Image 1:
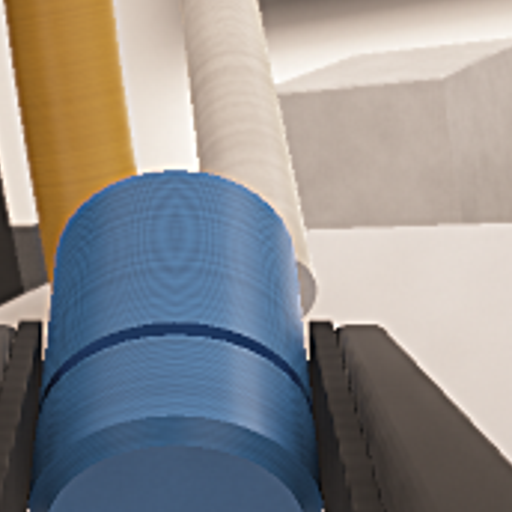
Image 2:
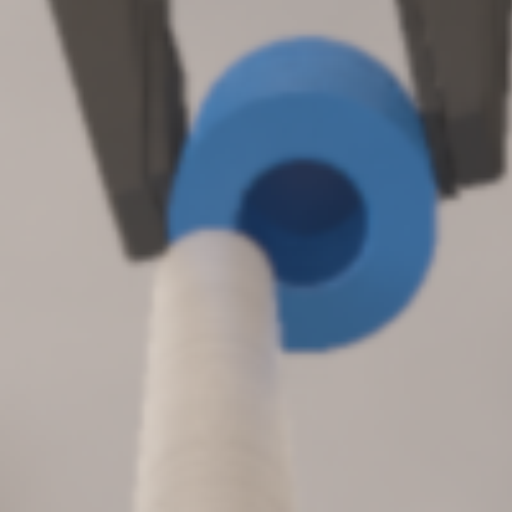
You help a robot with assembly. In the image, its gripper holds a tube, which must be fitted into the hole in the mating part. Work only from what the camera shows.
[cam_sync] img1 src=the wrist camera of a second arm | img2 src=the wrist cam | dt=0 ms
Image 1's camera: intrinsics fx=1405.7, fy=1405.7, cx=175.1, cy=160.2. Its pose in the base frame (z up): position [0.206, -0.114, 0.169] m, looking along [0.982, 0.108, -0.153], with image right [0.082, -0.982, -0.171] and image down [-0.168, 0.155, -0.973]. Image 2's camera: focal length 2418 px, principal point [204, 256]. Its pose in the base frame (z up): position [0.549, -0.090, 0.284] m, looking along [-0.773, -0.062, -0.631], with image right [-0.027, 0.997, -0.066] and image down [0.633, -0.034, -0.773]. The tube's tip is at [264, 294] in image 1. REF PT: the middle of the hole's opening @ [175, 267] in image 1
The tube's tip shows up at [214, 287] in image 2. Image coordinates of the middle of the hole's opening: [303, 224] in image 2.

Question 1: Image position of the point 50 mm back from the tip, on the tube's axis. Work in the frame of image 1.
[229, 70]
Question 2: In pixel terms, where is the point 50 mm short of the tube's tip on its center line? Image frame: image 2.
[215, 440]
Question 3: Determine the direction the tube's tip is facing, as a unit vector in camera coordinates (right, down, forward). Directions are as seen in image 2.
[0.00, -0.23, 0.97]
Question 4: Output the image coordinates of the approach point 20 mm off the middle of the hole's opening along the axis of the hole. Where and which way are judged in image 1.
[175, 165]
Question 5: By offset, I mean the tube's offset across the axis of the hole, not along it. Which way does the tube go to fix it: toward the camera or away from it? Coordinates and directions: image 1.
Toward the camera, 4.8 mm.
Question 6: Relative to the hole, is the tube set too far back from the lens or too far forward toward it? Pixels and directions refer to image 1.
Too far back from the lens, 4.8 mm.
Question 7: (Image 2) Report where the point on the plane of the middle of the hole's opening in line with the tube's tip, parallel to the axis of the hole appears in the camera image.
[214, 286]
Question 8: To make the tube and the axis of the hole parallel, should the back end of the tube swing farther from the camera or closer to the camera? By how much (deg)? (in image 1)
0°
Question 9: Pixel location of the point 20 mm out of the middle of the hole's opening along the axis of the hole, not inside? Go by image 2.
[300, 273]
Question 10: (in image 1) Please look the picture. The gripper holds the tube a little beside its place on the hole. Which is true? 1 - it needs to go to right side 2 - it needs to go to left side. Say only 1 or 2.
2
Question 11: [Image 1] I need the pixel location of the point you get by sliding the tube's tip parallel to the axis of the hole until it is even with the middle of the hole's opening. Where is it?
[265, 297]
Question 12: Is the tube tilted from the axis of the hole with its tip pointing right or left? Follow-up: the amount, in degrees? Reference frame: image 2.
left, 3°
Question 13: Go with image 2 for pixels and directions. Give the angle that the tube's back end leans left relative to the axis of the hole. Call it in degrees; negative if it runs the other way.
-3
